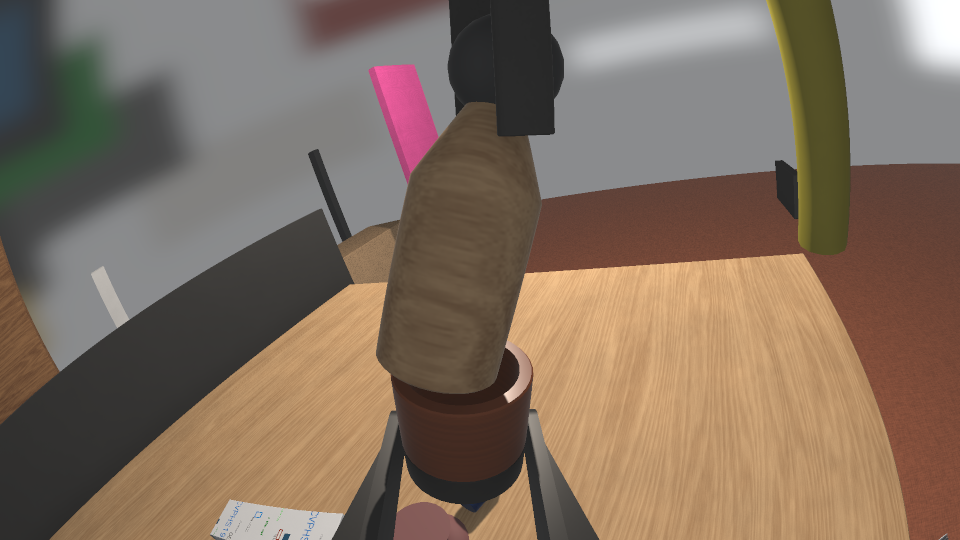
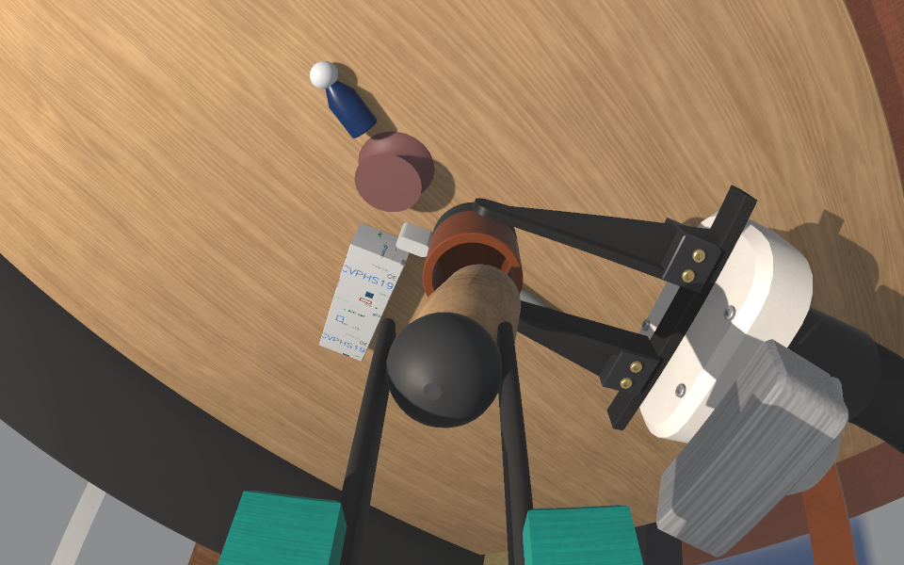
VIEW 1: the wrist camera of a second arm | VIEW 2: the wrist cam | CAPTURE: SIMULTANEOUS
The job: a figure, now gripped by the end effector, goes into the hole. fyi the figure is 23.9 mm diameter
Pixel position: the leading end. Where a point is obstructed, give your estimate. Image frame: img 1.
(436, 363)
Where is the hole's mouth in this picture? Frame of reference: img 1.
(461, 366)
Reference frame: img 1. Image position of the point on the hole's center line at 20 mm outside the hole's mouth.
(459, 278)
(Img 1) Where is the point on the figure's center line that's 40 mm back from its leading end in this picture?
(484, 156)
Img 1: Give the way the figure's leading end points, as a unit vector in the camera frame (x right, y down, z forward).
[-0.23, 0.96, 0.16]
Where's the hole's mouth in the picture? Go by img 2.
(472, 280)
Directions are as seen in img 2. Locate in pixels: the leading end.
(480, 304)
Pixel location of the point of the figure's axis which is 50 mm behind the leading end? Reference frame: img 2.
(451, 357)
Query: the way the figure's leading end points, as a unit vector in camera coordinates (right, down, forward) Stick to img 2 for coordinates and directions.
[0.17, -0.17, 0.97]
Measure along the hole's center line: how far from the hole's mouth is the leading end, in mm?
3.9 mm
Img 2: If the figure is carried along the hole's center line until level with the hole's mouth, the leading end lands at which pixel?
(480, 298)
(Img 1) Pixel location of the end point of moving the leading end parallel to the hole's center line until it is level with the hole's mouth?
(437, 378)
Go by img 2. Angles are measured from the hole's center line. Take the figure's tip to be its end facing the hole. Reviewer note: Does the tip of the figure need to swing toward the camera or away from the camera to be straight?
The tip needs to swing 16° toward the camera.
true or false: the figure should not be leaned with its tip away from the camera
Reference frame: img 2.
true
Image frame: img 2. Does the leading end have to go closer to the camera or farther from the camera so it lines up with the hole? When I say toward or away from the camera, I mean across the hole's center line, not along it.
closer
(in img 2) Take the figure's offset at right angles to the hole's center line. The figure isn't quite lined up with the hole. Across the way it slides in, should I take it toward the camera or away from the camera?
toward
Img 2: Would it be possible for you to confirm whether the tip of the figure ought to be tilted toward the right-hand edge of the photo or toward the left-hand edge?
It ought to be tilted toward the left-hand edge.
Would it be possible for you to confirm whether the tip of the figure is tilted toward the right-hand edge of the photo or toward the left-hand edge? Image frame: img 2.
It is tilted toward the right-hand edge.
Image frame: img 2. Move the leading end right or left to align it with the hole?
left
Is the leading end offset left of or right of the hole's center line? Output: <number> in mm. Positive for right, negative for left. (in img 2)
2.4
